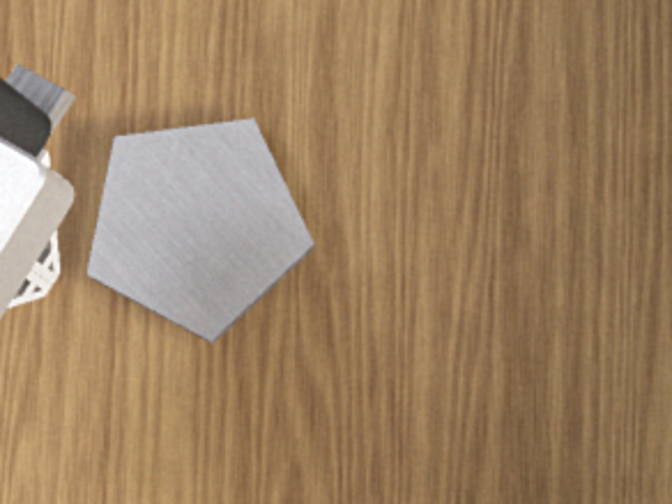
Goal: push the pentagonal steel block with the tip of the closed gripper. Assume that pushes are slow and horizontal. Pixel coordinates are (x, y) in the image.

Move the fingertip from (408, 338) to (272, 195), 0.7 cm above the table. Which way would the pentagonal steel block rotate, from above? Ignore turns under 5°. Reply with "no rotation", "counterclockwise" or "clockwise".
counterclockwise
